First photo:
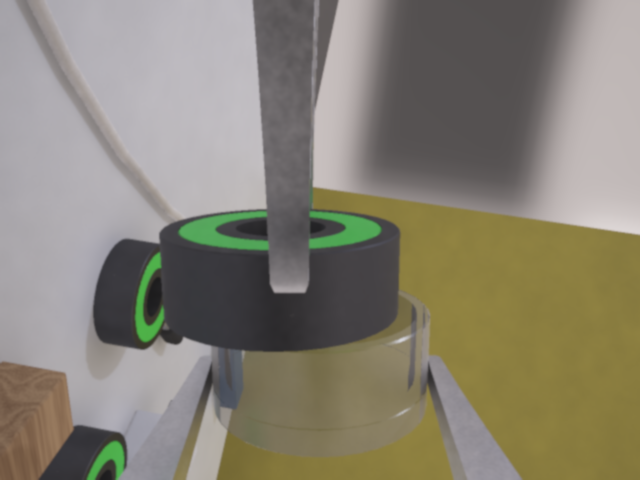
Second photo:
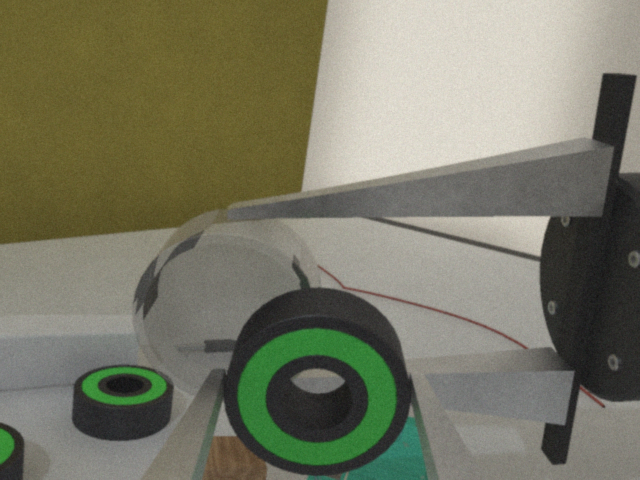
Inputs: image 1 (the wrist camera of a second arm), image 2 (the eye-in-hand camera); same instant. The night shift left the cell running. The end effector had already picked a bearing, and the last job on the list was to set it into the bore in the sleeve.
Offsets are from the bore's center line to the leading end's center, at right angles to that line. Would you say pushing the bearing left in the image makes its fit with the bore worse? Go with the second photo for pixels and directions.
No

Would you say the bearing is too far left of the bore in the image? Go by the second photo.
No

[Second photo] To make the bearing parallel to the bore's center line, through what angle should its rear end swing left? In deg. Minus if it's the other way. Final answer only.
-1

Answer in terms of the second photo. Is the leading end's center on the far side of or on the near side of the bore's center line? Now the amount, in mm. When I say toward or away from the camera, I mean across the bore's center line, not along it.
3 mm to the far side

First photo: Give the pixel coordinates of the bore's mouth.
(319, 308)

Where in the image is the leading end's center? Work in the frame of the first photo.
(282, 306)

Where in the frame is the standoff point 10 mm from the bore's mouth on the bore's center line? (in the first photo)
(319, 269)

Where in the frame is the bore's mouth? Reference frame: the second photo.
(226, 322)

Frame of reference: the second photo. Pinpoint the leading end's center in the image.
(318, 365)

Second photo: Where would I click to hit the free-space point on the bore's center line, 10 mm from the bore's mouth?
(220, 339)

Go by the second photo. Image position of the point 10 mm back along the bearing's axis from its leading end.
(317, 386)

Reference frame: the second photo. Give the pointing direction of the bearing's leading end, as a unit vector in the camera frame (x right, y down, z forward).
[0.02, -0.33, 0.94]

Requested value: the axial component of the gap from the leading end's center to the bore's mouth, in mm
9

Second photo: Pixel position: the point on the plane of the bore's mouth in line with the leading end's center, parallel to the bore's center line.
(318, 348)

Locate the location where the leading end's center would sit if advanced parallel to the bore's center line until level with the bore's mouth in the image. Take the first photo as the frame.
(282, 350)
